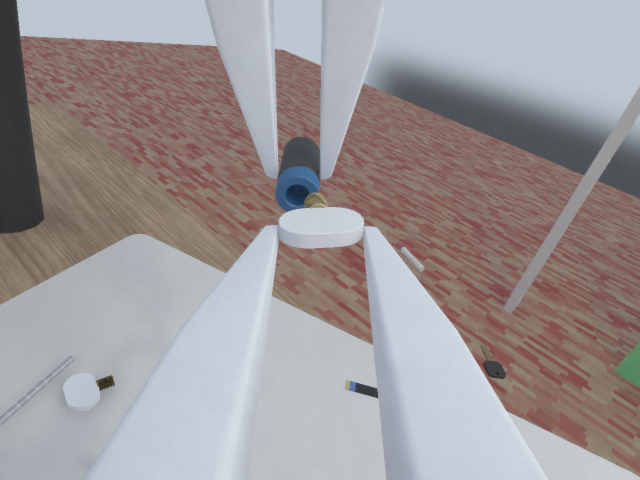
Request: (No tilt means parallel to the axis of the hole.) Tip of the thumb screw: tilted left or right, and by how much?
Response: Left by 6°
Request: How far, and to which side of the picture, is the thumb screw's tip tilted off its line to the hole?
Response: 6° to the left
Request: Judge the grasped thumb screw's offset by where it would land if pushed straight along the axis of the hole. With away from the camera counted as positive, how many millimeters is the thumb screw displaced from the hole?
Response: -1 mm
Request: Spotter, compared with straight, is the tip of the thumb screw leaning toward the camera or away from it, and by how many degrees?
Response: Away from the camera, 9°
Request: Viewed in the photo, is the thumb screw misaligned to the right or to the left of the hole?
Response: Right
